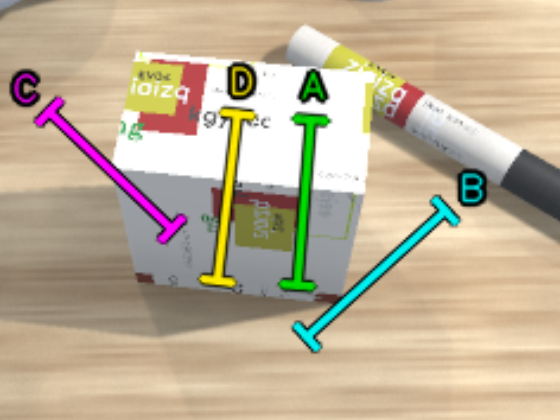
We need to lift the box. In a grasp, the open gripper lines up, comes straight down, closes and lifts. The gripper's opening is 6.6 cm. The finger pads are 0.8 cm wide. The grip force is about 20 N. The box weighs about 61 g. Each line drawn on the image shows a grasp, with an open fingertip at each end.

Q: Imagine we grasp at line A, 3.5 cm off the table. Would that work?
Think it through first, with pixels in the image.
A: Open fingertips: (297, 285) and (311, 119)
Way in: clear.
The fingers overlap it by 3.9 cm from their tips.
Width at the pads: 4.3 cm
Once gripped, the pads press on it head-on.
Weight: about 61 g
Center of mass: (245, 187), 2.0 cm horizontally from the middle of where it's gripped
The pads can hold that.
Answer: Yes.
